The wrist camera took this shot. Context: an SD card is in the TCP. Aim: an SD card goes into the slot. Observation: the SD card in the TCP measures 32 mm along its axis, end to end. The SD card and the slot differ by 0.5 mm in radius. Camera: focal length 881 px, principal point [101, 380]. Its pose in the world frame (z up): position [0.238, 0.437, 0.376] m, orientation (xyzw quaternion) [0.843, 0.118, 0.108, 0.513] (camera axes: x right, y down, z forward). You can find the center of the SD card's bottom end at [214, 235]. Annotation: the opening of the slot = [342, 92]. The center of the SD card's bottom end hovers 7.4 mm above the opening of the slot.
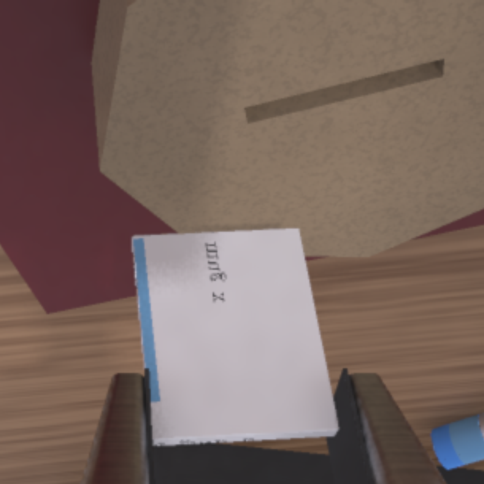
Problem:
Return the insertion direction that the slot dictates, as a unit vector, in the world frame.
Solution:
[0.00, 0.00, -1.00]
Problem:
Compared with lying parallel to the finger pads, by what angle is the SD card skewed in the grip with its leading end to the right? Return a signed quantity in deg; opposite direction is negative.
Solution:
-4
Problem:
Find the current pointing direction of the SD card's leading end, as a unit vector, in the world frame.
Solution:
[0.00, -0.01, -1.00]
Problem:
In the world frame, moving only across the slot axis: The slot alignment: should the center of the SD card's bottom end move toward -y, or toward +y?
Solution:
+y
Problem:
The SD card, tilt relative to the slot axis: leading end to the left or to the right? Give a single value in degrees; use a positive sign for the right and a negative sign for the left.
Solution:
0
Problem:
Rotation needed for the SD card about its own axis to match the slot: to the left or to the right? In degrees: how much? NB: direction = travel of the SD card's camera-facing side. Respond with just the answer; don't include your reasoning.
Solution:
Left, 16°
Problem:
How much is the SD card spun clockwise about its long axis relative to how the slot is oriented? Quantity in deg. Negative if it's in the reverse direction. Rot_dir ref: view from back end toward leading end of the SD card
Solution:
16
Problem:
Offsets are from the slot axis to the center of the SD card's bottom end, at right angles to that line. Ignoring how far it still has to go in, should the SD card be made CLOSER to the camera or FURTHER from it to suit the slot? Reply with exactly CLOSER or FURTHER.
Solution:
CLOSER
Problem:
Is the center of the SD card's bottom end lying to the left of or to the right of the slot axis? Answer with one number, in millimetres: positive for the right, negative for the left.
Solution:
-20.2
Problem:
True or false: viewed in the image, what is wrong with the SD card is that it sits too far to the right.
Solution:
False
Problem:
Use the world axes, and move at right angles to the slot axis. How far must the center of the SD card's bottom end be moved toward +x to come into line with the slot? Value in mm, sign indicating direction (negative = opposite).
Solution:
8.4
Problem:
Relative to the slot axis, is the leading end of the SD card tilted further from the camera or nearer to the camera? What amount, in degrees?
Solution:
0°
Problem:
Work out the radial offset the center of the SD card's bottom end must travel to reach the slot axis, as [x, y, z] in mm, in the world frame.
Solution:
[8.4, 23.3, 0.0]
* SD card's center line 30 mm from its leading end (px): [242, 424]
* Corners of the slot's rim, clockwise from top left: [244, 107], [444, 58], [442, 76], [247, 123]
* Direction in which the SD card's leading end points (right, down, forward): [-0.06, -0.89, 0.45]
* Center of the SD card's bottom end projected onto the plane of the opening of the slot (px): [208, 194]
